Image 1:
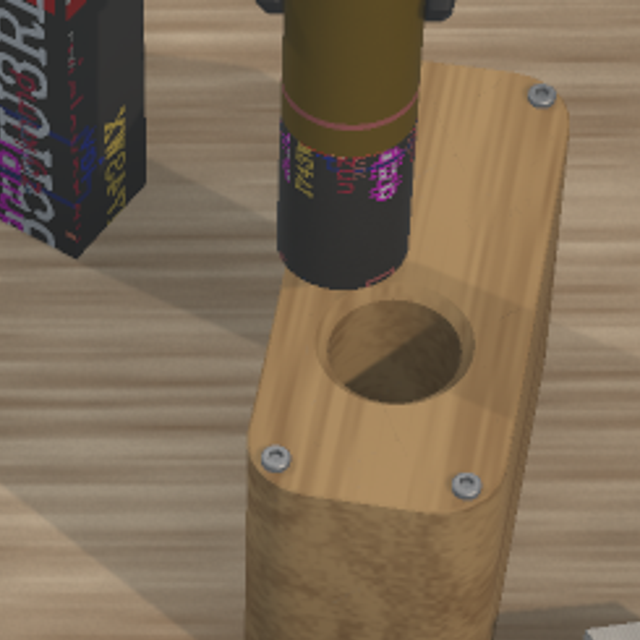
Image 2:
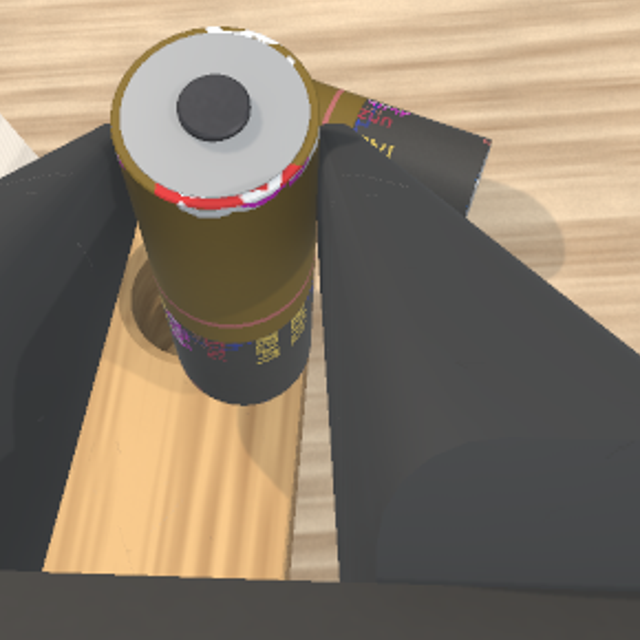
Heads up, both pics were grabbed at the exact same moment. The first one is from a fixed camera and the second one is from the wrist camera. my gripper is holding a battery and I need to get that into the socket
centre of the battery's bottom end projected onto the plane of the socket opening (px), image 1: [340, 284]
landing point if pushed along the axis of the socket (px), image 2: [245, 359]

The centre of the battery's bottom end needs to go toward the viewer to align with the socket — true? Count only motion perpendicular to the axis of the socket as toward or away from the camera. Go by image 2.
no

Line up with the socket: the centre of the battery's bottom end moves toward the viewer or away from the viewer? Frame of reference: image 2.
away

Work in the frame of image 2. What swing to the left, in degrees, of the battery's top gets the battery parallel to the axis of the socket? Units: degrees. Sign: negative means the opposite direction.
-1
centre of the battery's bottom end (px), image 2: [243, 337]
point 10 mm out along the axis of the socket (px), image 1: [397, 301]
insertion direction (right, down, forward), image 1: [0.04, 0.56, 0.83]

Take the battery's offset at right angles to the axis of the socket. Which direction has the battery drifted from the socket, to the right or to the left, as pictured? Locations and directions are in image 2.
It has drifted to the right.

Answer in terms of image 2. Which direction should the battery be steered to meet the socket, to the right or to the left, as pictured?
It should be steered to the left.
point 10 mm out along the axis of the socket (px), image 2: [187, 267]
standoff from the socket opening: 10.0 mm
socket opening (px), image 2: [191, 291]
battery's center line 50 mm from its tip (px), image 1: [354, 11]
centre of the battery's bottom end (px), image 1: [342, 243]

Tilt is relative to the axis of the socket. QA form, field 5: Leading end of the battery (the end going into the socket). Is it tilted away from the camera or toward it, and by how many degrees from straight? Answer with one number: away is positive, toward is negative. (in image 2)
2°
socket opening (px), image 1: [394, 343]

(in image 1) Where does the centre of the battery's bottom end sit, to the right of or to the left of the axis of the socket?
left

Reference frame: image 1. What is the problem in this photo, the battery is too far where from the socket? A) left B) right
A
